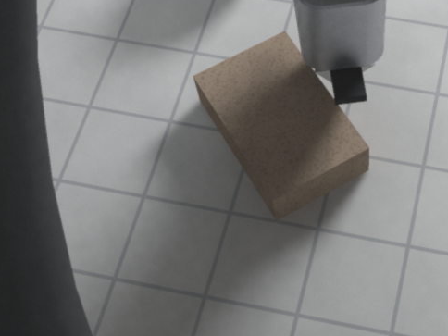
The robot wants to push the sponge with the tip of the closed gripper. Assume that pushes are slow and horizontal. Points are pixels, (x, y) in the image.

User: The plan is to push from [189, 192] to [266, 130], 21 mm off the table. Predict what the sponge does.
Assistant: It slides along with almost no turn.
